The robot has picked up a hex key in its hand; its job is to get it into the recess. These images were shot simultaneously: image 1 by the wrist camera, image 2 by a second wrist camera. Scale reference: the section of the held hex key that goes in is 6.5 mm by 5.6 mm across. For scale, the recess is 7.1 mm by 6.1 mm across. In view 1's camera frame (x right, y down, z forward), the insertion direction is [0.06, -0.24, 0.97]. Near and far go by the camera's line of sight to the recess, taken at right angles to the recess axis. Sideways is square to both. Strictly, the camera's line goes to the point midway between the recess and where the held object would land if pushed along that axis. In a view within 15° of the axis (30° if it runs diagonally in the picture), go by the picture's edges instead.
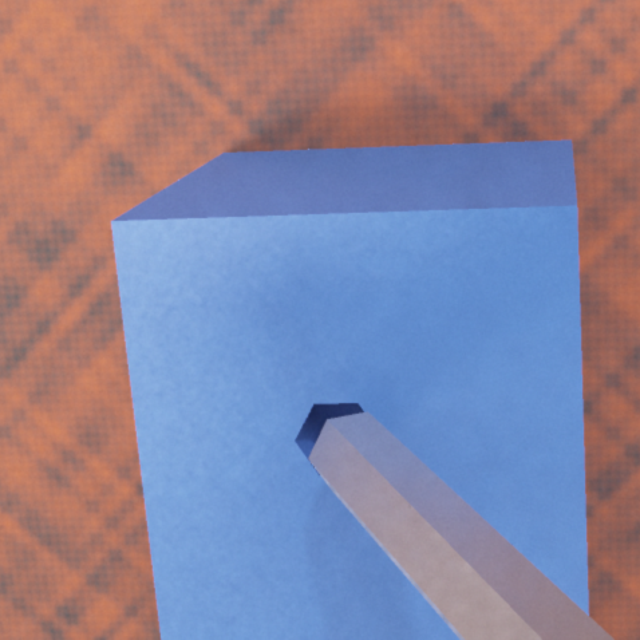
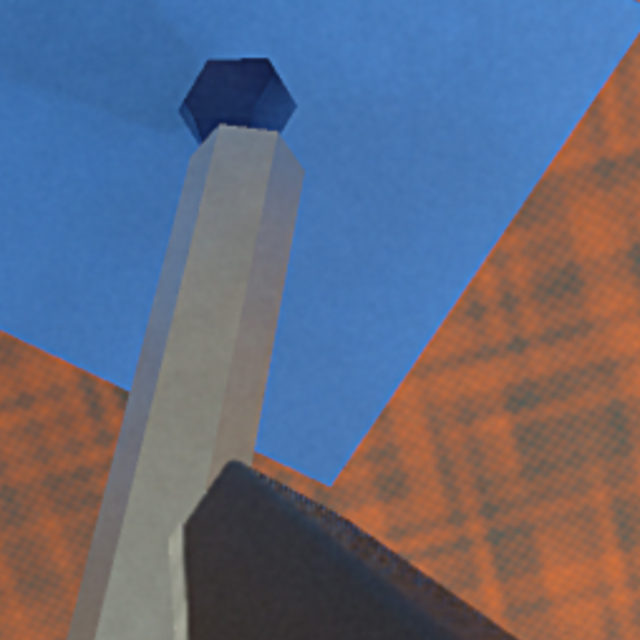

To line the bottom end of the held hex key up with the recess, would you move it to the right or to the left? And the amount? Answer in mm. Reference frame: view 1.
0.9 mm left
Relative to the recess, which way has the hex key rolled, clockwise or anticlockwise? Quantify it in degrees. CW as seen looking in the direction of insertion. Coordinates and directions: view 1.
2° clockwise
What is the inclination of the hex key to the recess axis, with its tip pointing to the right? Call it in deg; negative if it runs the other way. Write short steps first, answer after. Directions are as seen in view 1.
Tip at (347, 448)
20 mm back along its center line: (459, 564)
If it were straight, that would be at (292, 579)
The difference has a component of 148.9 px to the right
At about 16.45 px/mm, that's 148.9 / 16.45 = 9.1 mm
Its tail end leans asin(9.1 / 20) = 27° that way, so its tip points to the left
So: -27
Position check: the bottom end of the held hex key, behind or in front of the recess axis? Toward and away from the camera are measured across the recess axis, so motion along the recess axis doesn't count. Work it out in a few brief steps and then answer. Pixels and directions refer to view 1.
View 1: tip at (347, 448), recess at (338, 439)
View 2: tip at (248, 159), recess at (237, 108)
Let g be the gap along the axis, d the offset away from view 1's camera, and s the offset to the right in view 1
s ≈ 0.9 mm
In view 1 it looks 0.3 mm out along the axis: 0.41 g + 0.91 d - 0.01 s = 0.3
In view 2 it looks 2.9 mm out along the axis: 0.33 g - 0.92 d + 0.19 s = 2.9
Solving: g = 4.1 mm, d = -1.5 mm
So: In front
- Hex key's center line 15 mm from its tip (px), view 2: (203, 365)
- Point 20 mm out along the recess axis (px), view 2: (294, 240)
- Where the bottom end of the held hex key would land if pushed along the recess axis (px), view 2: (238, 136)
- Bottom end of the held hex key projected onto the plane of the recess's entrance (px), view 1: (355, 428)
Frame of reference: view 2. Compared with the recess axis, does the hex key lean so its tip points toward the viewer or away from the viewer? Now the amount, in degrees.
18° toward
